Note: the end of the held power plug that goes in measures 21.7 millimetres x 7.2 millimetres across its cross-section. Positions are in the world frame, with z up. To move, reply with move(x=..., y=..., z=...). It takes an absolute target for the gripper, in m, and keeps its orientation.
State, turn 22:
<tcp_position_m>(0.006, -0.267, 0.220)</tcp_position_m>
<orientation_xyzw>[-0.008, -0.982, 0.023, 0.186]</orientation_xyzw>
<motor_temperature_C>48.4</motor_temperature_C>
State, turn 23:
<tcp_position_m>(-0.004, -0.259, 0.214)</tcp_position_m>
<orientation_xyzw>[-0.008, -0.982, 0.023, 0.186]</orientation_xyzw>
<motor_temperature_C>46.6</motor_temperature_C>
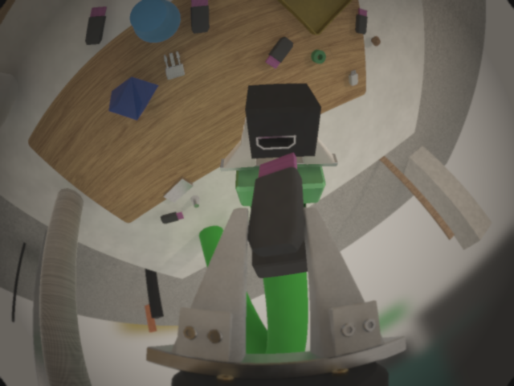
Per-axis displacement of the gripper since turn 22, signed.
(-0.010, 0.008, -0.006)

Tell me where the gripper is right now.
(-0.004, -0.259, 0.214)

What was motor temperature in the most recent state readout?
46.6 C

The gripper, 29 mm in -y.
move(x=-0.004, y=-0.288, z=0.214)
